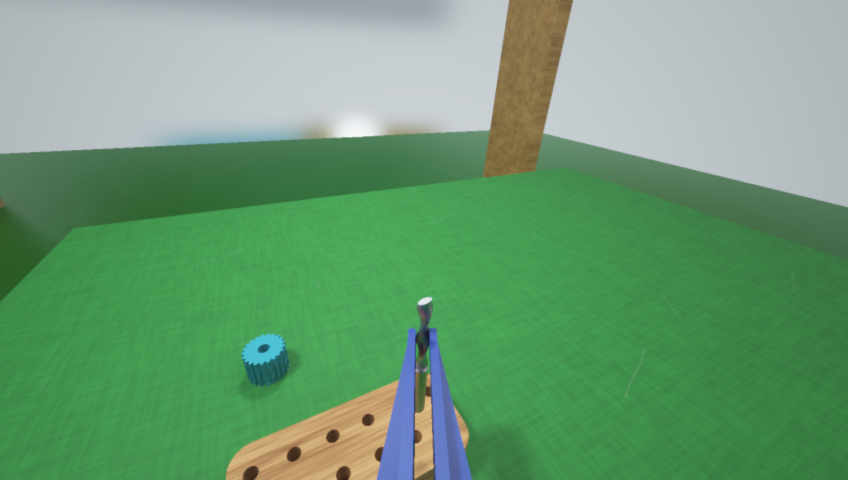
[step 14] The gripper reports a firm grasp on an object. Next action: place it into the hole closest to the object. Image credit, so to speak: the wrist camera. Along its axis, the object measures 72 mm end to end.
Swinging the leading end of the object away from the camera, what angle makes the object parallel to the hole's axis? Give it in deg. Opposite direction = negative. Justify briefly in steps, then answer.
Leading end at (417, 407)
50 mm back along its center line: (422, 339)
If it were straight, that would be at (422, 339)
The difference has a component of 0.0 px closer to the camera
At about 1.68 px/mm, that's 0.0 / 1.68 = 0.0 mm
Its tail end leans asin(0.0 / 50) = 0° that way
Answer: 0
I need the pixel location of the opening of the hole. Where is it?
(415, 436)
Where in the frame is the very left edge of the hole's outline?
(409, 435)
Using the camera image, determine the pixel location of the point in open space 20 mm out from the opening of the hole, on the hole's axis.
(417, 415)
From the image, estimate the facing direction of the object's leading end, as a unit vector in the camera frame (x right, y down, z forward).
[-0.04, 0.88, 0.47]
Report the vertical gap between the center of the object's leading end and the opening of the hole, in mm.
26.7 mm
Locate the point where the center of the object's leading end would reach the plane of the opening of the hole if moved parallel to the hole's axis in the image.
(415, 436)
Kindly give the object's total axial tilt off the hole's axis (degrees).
0°
